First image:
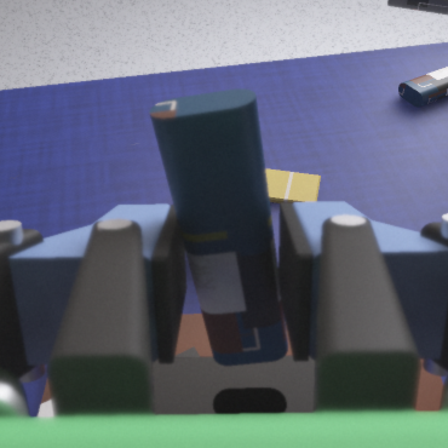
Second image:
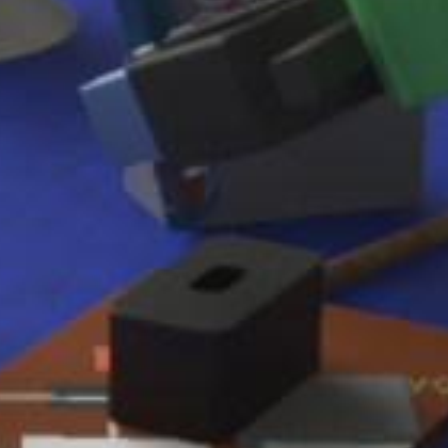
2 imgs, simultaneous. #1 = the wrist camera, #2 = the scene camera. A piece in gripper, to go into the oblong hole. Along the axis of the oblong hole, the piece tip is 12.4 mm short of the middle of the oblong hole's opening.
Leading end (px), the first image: (250,350)
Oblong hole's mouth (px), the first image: (249,403)
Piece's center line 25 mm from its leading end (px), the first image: (231,252)
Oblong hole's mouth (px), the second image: (218,279)
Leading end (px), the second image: (194,212)
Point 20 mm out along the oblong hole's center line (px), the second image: (221,179)
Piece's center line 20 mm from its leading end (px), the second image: (172,115)
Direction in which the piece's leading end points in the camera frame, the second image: [0.27, 0.92, 0.28]
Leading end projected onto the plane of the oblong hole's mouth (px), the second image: (192,273)
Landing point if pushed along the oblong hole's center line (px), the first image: (249,381)

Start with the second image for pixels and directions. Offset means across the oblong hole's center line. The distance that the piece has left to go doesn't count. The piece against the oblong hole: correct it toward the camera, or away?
toward the camera

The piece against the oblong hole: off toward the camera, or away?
away

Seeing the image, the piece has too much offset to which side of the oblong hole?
The left

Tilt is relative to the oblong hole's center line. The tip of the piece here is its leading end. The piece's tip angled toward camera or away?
away

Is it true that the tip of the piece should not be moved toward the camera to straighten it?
No

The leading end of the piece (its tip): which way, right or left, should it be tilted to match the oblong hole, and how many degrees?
Left, 12.7°
